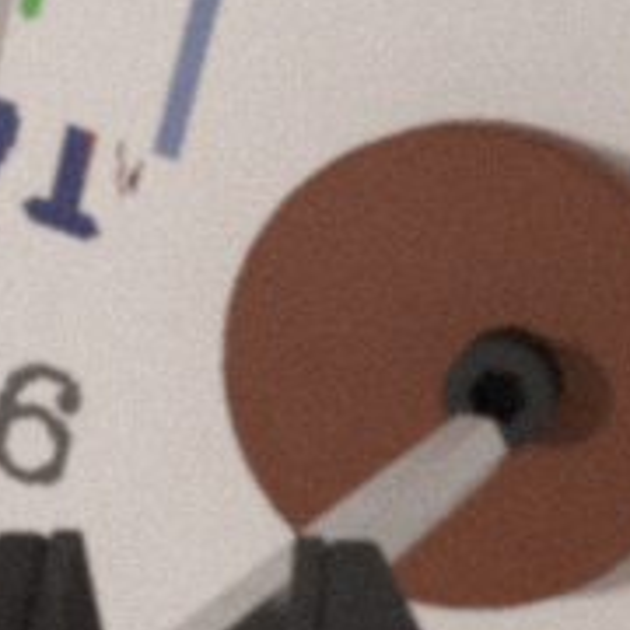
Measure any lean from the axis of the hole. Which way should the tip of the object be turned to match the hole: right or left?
Left
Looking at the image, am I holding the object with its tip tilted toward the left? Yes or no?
No
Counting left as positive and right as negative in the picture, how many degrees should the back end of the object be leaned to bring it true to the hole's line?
-13.0°
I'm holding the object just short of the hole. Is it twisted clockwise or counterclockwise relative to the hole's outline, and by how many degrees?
Counterclockwise, 5.6 degrees.
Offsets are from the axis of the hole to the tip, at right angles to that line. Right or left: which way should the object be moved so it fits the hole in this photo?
left
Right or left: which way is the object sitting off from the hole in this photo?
right
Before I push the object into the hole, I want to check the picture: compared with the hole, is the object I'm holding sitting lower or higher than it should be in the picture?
higher
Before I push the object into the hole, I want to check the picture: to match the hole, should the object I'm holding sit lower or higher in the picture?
lower
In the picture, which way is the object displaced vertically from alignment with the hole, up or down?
Up
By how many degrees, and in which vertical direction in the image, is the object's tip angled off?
3.8° up
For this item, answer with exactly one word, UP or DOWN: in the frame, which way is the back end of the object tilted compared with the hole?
DOWN
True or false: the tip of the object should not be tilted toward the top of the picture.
True
